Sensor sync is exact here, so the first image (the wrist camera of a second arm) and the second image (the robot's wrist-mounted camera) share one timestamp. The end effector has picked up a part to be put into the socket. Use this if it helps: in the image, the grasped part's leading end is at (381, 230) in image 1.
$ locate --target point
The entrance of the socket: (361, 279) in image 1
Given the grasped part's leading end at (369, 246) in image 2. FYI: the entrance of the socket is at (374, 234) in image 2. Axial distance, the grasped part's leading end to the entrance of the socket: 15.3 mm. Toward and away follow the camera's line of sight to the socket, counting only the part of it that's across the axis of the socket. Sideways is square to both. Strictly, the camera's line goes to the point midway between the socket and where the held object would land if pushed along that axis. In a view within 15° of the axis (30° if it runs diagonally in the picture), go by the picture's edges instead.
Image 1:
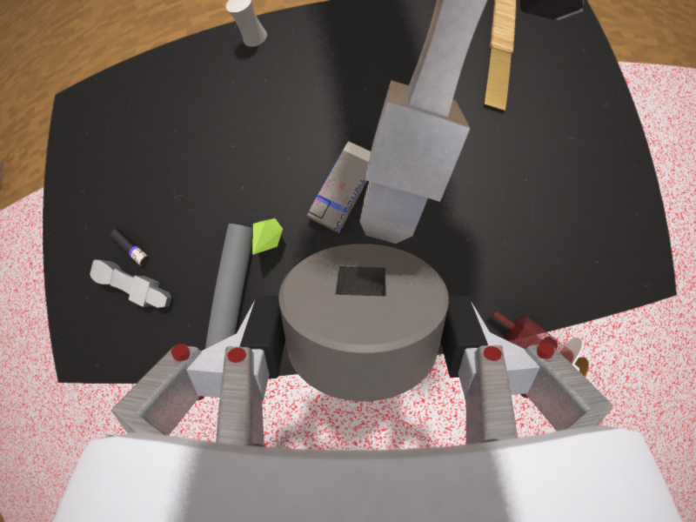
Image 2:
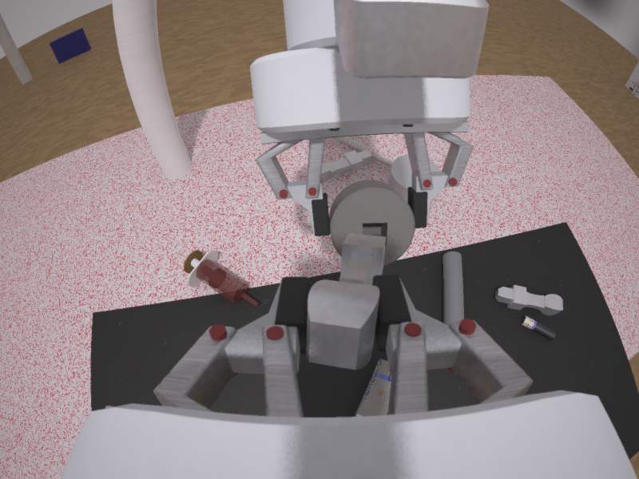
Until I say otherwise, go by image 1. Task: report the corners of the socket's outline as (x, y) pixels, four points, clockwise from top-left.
(339, 265), (385, 266), (385, 295), (335, 294)
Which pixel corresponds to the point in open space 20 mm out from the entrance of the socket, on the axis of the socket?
(362, 213)
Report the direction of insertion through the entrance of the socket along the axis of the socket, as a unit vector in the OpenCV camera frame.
[0.00, 0.83, 0.55]
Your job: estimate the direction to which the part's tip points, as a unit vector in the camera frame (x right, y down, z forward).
[-0.23, 0.74, 0.64]
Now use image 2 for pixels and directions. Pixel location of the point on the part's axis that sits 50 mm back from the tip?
(355, 287)
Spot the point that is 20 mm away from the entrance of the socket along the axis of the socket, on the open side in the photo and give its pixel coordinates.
(381, 250)
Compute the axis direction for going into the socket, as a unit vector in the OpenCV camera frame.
[-0.01, -0.37, 0.93]
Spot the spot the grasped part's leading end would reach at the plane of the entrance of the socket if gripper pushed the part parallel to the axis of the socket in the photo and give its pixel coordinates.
(365, 235)
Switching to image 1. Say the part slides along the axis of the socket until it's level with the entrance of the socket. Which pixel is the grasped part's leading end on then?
(379, 280)
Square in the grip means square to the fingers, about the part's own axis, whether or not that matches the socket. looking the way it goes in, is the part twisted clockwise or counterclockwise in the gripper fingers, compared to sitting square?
clockwise
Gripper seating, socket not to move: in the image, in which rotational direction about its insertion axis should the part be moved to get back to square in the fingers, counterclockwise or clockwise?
Counterclockwise
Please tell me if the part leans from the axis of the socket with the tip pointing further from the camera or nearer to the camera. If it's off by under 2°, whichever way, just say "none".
Further
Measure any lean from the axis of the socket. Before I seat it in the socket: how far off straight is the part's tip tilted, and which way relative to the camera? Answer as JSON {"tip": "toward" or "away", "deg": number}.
{"tip": "away", "deg": 6}
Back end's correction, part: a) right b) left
b
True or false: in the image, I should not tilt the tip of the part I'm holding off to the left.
True
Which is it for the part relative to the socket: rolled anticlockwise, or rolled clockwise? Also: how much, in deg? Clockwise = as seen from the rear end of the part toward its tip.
Clockwise, 3°
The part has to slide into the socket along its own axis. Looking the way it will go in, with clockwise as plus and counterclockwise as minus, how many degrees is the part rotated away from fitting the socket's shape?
+3°
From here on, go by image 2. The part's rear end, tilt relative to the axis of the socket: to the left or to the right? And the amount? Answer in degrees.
Left, 10°
